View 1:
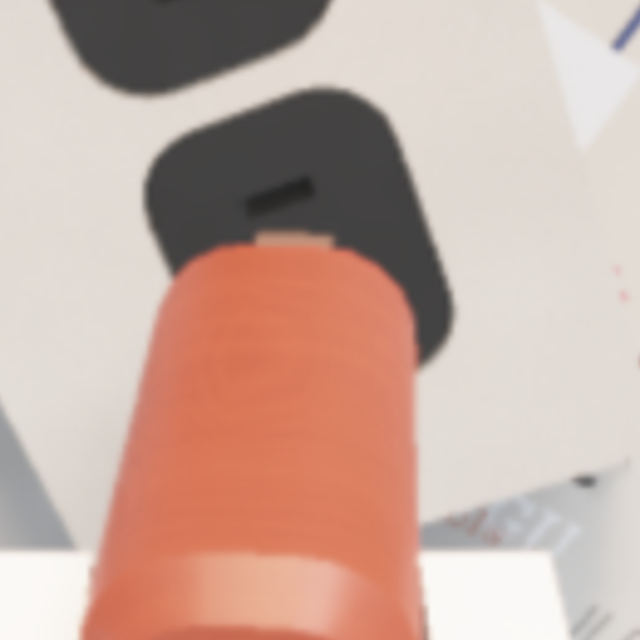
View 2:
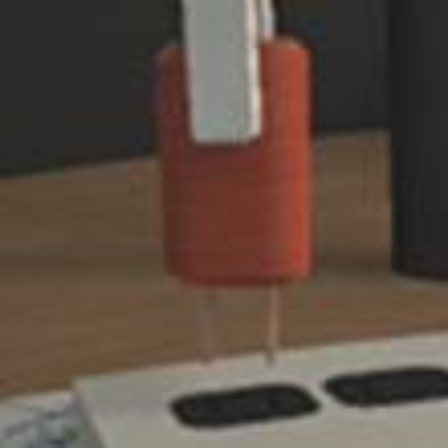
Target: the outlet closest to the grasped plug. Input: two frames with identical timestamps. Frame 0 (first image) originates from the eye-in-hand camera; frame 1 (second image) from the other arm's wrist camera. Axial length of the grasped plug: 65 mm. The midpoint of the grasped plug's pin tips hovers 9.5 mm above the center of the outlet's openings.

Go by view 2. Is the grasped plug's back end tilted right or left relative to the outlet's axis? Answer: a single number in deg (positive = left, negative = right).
-1

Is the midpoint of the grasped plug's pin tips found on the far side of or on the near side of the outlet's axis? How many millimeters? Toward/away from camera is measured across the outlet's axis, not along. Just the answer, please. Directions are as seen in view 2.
Far side, 1 mm

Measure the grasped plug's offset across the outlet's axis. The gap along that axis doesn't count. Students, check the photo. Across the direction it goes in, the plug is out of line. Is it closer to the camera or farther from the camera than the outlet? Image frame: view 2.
Farther

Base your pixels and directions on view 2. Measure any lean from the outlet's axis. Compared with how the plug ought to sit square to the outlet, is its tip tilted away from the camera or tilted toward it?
Toward it

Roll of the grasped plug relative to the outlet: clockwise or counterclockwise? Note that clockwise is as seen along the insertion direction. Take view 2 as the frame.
Clockwise
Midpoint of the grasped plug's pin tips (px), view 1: (293, 310)
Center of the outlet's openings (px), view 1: (301, 260)
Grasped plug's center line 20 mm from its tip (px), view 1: (282, 419)
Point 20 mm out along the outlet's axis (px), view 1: (300, 362)
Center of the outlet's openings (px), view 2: (243, 405)
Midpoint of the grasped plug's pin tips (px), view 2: (240, 360)
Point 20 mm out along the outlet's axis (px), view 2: (239, 311)
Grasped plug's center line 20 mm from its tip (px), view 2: (237, 264)
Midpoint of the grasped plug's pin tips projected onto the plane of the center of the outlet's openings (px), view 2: (242, 404)
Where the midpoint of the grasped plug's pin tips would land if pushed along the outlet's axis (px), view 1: (294, 264)
